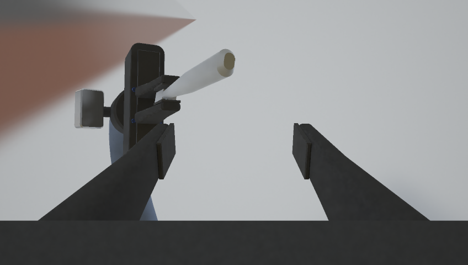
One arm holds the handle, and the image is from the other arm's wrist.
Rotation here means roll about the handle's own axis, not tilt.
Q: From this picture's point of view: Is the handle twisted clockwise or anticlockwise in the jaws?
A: clockwise
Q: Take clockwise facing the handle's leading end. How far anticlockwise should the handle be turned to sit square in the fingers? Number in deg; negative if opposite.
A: 9
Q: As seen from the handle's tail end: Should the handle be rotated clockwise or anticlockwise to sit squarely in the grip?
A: clockwise
